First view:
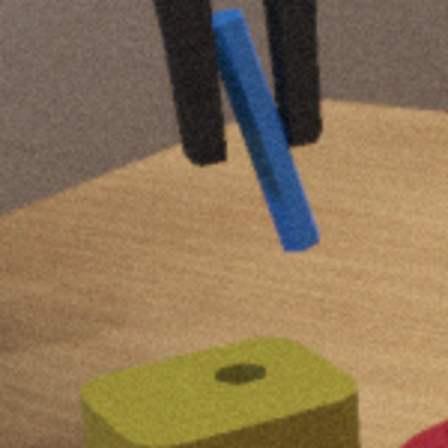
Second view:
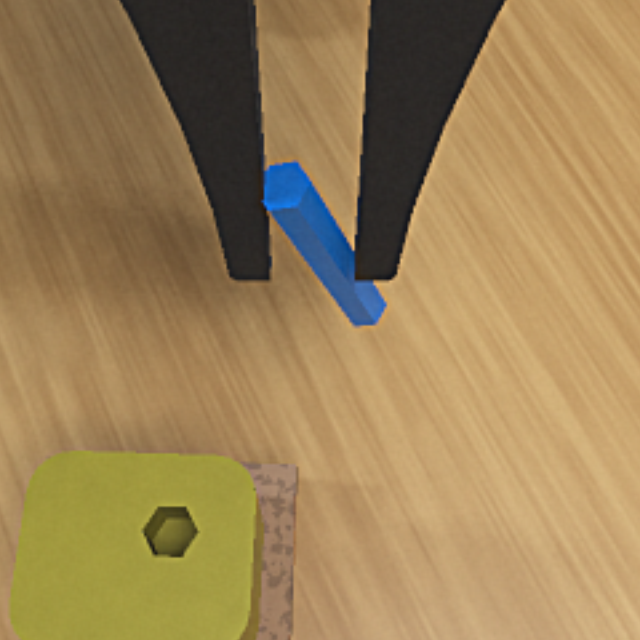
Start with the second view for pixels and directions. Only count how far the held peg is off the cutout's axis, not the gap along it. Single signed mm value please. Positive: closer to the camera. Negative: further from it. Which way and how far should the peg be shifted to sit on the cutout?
29
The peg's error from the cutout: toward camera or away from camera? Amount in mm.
Away from camera, 29 mm.
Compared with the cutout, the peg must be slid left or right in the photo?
Left
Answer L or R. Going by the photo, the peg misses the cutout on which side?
R
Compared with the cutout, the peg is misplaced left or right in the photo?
Right
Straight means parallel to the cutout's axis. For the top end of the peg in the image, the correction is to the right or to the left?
right
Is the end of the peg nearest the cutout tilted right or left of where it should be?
right
